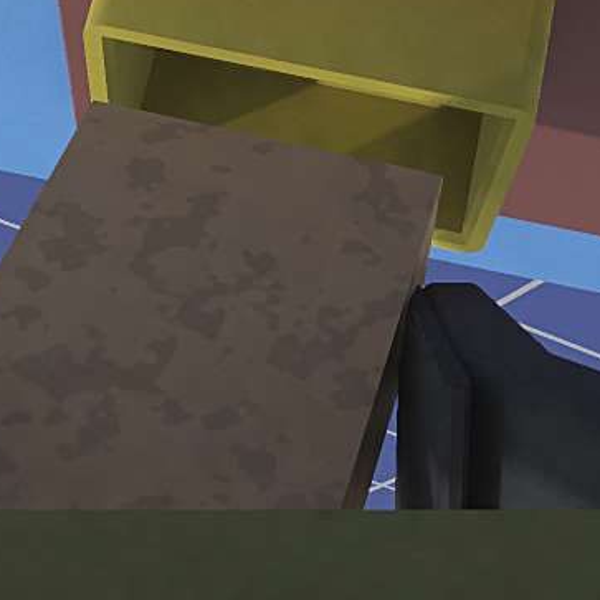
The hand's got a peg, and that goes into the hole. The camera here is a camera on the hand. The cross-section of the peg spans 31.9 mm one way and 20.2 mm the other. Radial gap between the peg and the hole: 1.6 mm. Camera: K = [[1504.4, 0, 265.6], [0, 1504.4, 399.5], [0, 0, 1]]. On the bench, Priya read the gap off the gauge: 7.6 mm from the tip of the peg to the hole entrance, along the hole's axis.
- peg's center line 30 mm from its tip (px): (162, 456)
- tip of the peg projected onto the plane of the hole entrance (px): (279, 146)
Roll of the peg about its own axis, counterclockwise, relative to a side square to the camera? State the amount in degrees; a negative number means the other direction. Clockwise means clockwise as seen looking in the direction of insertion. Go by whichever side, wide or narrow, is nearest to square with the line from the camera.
14
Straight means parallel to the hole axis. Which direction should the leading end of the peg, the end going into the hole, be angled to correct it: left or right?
left
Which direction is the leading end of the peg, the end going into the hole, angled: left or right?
right
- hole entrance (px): (298, 149)
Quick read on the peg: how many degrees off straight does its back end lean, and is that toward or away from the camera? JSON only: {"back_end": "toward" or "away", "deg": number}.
{"back_end": "toward", "deg": 20}
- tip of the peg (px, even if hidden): (263, 216)
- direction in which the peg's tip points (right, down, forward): [0.27, -0.72, 0.64]
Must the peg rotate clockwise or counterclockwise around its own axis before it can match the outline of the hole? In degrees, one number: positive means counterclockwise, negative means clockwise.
-5
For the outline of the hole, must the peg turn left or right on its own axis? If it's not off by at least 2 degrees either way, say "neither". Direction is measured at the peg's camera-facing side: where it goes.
right
